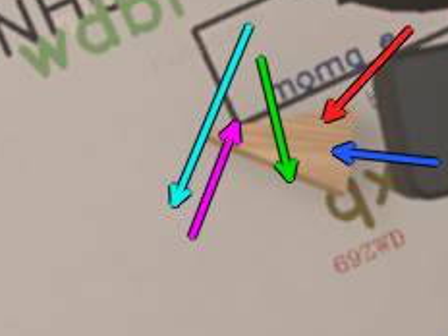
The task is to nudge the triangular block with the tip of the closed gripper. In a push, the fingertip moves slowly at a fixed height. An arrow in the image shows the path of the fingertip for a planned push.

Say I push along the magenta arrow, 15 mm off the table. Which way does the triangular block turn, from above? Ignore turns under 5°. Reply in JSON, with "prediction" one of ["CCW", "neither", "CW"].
{"prediction": "CW"}

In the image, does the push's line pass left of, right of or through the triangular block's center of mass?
Left of it

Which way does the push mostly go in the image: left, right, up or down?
up

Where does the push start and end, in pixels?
From (192, 236) to (235, 124)
